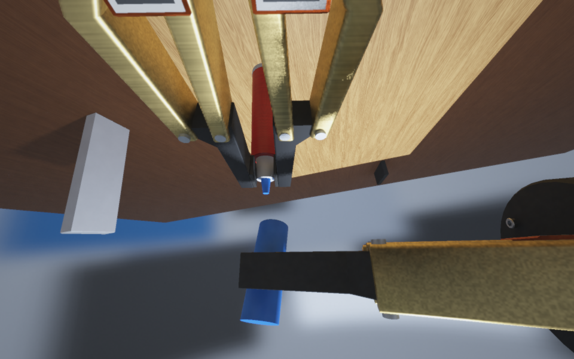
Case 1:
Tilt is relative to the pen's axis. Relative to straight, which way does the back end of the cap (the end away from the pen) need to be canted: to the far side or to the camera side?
Far side
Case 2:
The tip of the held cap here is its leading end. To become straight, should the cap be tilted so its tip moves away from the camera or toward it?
It should be tilted so its tip moves toward the camera.
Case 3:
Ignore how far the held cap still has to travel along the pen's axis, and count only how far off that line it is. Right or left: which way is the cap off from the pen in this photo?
It's off to the right.
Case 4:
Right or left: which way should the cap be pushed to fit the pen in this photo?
It should be pushed to the left.
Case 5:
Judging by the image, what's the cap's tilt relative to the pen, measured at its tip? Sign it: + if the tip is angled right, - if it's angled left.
9°
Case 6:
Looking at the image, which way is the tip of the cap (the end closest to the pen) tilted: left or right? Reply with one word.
right
